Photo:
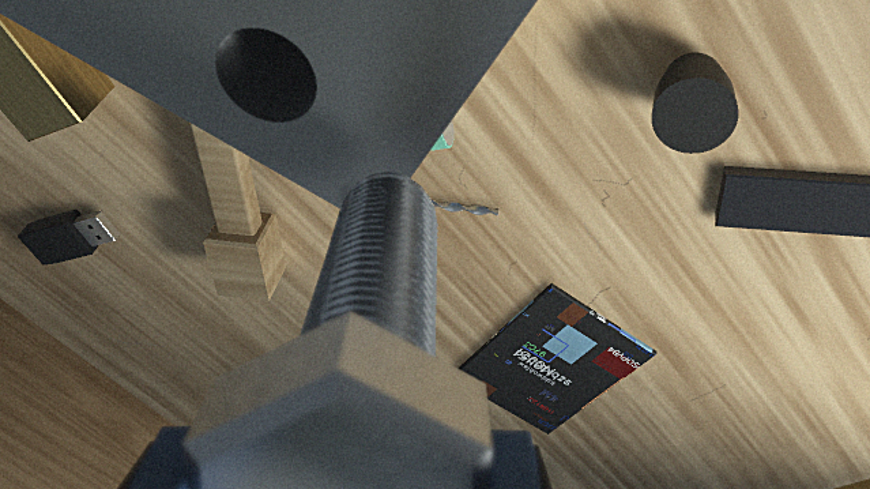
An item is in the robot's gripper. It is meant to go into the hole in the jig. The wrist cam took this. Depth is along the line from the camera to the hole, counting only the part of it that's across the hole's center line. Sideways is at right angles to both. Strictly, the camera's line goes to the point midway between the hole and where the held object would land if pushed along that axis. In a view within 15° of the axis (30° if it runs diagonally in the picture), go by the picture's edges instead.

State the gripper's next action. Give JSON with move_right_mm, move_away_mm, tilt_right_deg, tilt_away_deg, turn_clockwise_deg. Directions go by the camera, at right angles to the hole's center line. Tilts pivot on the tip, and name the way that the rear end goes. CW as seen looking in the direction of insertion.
{"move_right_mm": -34.1, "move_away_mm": -6.6, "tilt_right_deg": -1, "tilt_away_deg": 21, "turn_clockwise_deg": 0}
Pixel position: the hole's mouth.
[266, 77]
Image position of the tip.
[389, 217]
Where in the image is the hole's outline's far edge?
[250, 114]
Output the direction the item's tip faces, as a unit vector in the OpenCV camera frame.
[-0.07, -0.44, 0.90]
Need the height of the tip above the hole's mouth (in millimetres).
12.9 mm
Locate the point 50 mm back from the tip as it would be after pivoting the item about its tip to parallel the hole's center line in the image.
[318, 400]
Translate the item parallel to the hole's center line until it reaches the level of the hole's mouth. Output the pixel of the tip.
[402, 181]
